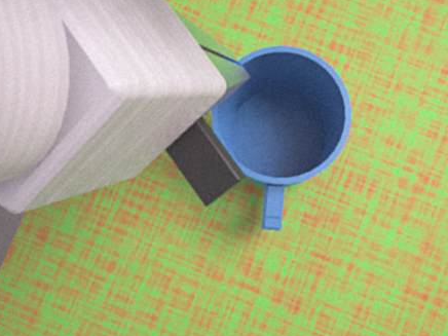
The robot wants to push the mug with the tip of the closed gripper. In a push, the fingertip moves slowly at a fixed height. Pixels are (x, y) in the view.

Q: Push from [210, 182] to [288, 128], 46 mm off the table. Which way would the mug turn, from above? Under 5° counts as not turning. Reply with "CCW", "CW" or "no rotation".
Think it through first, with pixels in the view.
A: In the view, it goes mostly right.
The center of mass is at [278, 136].
The push's line passes through the center of mass.
Pushing right, through the center of mass, slides it with almost no turn.
Answer: no rotation
